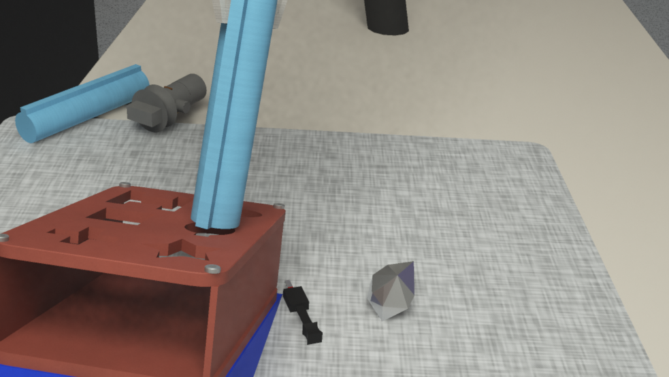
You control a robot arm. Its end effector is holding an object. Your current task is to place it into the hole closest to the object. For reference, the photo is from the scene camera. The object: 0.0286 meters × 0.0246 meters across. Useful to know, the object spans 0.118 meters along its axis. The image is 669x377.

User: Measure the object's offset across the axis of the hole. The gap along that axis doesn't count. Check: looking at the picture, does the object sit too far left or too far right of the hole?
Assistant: Too far right
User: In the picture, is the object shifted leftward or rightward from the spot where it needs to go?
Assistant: It's shifted rightward.
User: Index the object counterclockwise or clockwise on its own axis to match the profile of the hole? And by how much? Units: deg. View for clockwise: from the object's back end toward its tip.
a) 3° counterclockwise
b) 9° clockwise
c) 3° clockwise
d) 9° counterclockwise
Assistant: d
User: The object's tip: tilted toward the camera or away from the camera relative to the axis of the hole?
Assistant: away
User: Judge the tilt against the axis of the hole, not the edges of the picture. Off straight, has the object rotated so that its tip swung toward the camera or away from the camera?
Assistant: Away from the camera
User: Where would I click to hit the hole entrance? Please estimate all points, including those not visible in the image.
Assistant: (210, 228)
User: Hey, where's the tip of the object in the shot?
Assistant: (215, 220)
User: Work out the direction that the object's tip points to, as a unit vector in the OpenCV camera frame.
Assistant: [-0.19, 0.96, 0.22]
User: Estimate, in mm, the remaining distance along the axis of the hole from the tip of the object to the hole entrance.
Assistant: 3.7 mm
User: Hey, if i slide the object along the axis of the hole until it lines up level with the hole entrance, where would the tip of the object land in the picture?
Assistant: (214, 228)
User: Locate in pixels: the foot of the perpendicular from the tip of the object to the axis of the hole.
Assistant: (210, 221)
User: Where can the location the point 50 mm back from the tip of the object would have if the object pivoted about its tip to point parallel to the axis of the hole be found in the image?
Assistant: (224, 122)
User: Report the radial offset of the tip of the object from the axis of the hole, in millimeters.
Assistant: 2.9 mm
